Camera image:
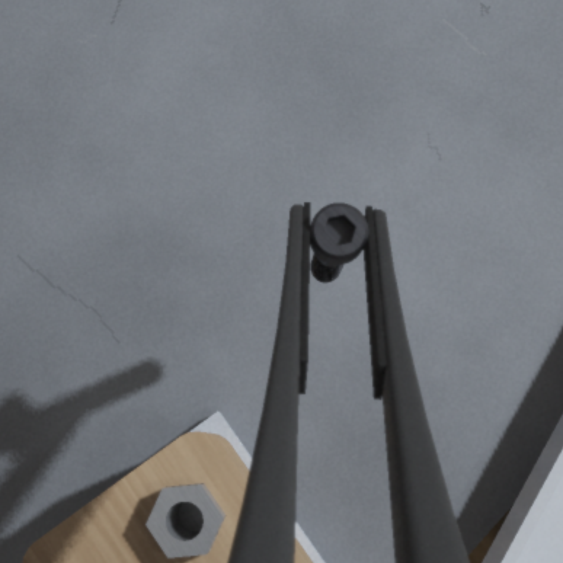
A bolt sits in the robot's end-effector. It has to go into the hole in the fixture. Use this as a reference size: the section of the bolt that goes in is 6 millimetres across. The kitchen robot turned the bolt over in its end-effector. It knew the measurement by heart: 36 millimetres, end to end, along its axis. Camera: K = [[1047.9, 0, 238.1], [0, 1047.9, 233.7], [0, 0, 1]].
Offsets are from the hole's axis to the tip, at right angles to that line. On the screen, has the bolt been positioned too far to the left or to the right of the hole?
It has been positioned too far to the right.

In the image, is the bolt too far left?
No

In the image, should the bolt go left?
Yes

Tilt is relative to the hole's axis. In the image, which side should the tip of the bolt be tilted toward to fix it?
Right

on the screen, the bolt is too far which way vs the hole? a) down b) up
b
